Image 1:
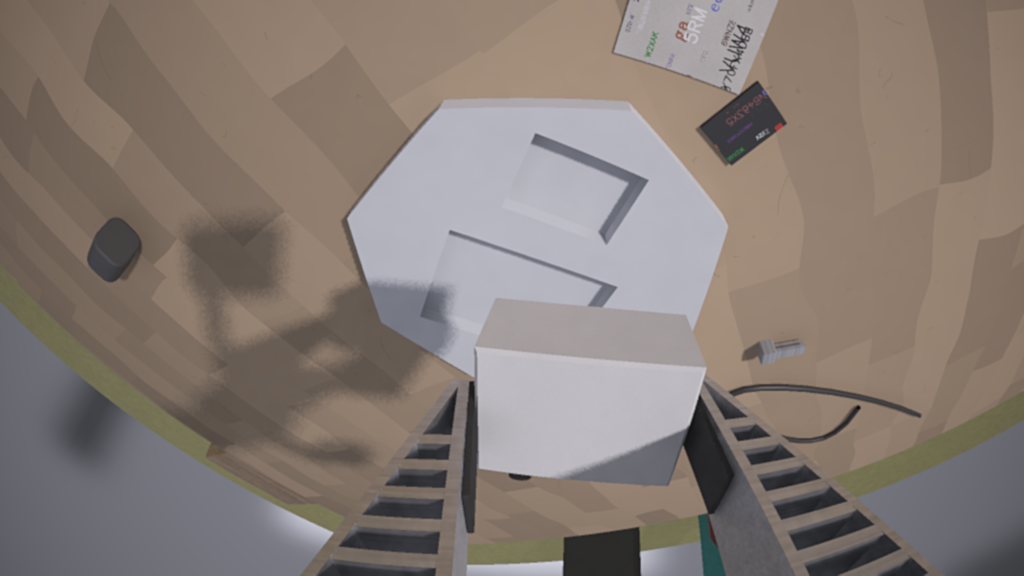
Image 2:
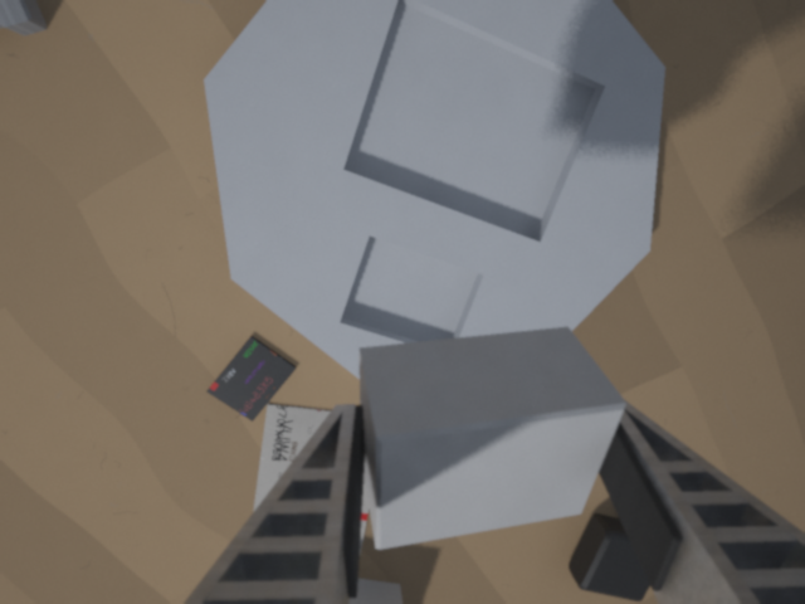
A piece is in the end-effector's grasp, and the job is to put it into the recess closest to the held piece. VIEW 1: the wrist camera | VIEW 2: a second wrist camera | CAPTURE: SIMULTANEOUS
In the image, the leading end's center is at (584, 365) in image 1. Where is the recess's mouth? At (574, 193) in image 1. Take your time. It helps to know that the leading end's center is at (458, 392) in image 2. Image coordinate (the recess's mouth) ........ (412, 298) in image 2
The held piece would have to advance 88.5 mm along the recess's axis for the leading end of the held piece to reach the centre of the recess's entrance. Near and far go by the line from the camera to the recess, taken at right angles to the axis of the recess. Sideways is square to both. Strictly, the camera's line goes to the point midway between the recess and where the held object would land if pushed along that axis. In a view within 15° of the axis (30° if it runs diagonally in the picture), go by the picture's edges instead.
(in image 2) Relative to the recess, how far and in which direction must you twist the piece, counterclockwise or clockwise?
Twist it 21° clockwise.
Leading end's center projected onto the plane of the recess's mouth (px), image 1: (576, 190)
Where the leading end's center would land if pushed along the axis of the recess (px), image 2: (410, 302)
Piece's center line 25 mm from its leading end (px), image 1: (582, 425)
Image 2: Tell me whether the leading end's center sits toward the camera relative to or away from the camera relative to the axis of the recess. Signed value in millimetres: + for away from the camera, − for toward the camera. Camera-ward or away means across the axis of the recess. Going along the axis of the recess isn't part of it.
1
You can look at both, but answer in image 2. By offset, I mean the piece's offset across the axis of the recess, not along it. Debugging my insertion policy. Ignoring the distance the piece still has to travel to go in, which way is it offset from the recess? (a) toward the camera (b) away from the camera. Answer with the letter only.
b
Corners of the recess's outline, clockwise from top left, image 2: (369, 235), (483, 275), (451, 356), (339, 322)
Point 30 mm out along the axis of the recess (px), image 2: (423, 319)
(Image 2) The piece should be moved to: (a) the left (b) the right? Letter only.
b
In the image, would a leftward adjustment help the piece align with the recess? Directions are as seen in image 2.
No
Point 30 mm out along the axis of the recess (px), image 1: (576, 237)
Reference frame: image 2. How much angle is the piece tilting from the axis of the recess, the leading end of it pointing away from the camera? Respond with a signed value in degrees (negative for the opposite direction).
-20
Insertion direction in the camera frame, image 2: [-0.12, -0.25, 0.96]
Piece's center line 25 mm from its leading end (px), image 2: (493, 478)
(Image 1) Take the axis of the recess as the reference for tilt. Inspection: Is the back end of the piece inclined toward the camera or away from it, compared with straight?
The back end is inclined 21° toward the camera.
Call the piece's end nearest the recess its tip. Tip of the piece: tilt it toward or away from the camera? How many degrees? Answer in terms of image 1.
Toward, 21°
